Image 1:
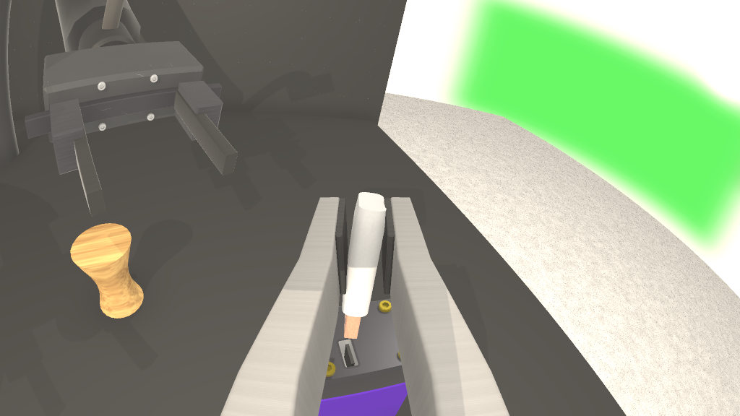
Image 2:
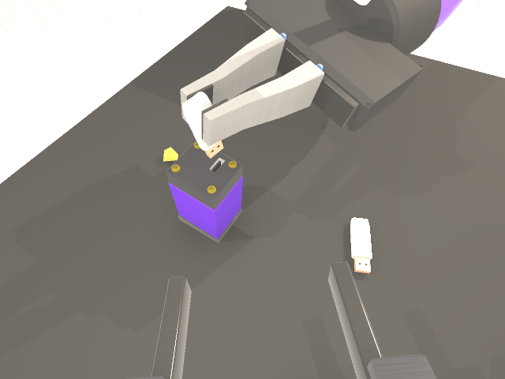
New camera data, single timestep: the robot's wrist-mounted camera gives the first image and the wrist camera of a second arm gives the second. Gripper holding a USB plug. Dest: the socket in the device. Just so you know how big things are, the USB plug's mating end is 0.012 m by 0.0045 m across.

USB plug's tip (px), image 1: (350, 327)
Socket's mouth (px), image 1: (348, 353)
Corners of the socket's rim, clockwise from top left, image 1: (338, 341), (350, 339), (358, 365), (345, 367)
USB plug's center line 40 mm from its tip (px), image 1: (367, 228)
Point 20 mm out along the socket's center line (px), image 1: (351, 324)
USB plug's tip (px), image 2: (215, 151)
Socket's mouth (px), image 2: (217, 164)
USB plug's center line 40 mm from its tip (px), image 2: (199, 112)
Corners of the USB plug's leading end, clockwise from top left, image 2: (206, 154), (219, 144), (223, 147), (210, 158)
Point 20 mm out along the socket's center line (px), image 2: (216, 147)
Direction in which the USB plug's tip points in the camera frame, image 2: [0.12, 0.42, 0.90]
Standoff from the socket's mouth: 16.9 mm
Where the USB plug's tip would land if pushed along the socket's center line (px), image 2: (216, 165)
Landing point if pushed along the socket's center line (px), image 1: (347, 350)
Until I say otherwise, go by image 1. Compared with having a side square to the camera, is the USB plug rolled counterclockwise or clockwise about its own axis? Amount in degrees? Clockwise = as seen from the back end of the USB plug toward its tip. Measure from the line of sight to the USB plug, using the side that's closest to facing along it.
Counterclockwise, 6°
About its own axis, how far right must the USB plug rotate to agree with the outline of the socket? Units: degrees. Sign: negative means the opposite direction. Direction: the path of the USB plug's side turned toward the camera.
16
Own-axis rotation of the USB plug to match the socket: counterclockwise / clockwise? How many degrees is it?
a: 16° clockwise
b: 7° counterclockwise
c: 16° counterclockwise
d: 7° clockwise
c
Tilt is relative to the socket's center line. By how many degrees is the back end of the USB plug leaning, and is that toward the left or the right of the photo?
2°, toward the right.
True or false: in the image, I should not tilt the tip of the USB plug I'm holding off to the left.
True
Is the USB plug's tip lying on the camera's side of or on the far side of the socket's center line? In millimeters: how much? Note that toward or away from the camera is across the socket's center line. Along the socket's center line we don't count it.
Far side, 1.0 mm
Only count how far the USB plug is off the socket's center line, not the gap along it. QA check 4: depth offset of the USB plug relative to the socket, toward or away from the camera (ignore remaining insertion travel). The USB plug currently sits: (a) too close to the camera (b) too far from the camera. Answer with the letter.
b
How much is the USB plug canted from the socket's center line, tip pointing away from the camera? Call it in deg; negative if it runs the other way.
-11
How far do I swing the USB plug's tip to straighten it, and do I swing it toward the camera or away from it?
11°, away from the camera
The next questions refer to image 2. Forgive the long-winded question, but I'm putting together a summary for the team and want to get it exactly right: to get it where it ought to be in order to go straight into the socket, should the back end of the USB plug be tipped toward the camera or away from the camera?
Away
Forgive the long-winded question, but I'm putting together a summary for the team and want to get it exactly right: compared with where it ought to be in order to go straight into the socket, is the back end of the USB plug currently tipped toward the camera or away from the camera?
Toward
